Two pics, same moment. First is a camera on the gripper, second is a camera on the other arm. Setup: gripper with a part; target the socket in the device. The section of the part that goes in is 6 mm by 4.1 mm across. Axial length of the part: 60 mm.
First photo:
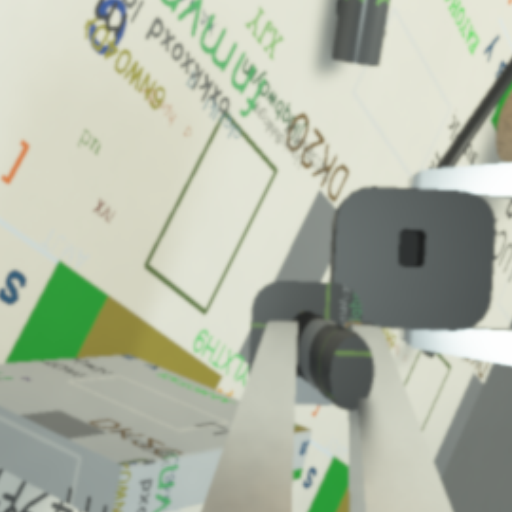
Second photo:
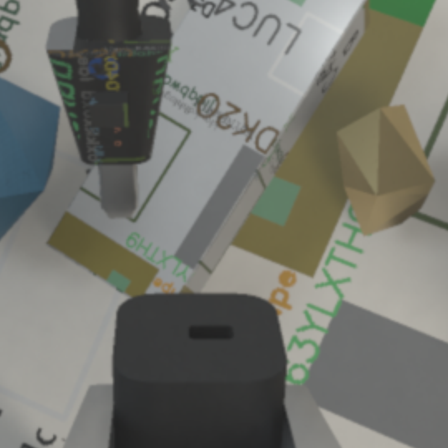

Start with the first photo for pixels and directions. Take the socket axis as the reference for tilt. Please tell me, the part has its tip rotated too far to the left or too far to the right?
Too far to the left.
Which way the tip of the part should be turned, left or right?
It should be turned to the right.
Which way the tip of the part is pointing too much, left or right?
It points too much to the left.
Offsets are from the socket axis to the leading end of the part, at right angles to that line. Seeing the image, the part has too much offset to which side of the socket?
The left
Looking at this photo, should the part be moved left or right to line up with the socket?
It should be moved right.
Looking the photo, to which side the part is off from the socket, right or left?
Left
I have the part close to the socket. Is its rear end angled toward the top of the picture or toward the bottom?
Bottom
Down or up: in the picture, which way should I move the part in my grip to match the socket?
up
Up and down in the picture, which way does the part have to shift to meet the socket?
Up
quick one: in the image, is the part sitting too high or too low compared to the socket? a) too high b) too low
b
